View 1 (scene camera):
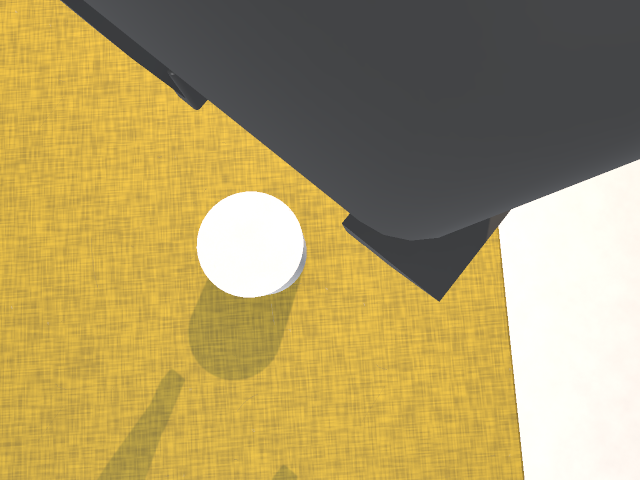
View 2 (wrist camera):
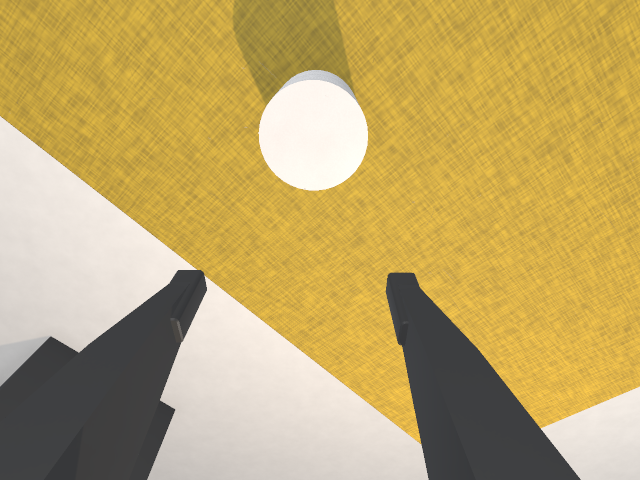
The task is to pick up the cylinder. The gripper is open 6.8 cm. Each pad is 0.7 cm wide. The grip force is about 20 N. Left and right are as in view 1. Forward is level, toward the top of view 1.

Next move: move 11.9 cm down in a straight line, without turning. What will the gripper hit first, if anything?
Nothing
